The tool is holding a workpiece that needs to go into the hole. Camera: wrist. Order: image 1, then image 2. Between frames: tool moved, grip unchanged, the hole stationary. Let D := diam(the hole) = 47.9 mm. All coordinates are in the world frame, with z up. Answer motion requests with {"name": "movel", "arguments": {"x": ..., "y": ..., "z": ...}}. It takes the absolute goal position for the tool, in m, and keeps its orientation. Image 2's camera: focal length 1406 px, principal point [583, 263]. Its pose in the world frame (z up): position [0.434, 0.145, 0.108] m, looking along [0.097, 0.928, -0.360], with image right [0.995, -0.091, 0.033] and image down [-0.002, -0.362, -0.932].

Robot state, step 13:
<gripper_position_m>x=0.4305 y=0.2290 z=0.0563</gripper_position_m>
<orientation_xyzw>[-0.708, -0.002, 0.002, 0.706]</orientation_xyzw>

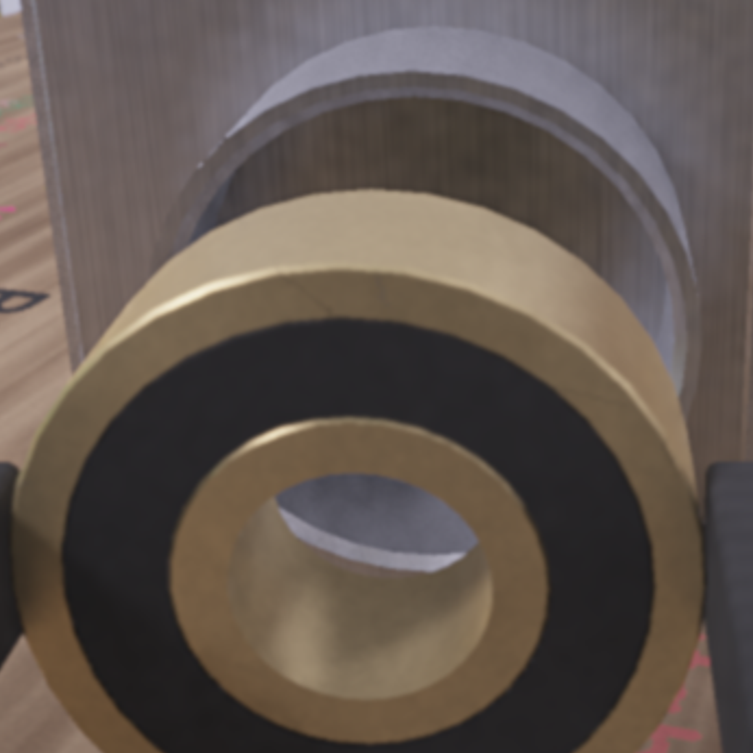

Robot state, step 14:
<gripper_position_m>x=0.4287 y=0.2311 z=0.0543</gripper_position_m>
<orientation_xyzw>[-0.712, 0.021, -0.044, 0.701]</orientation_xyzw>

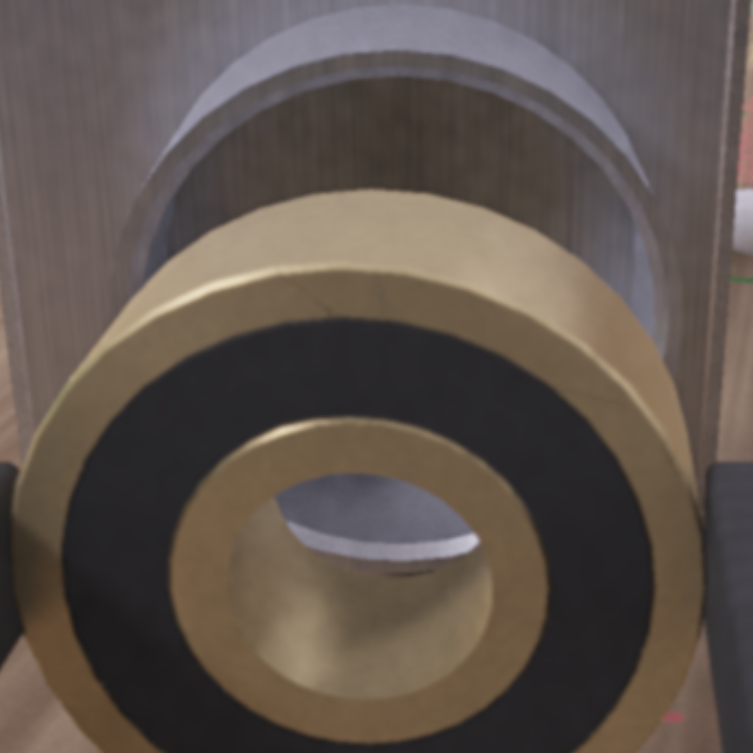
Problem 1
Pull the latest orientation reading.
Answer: [-0.712, 0.021, -0.044, 0.701]
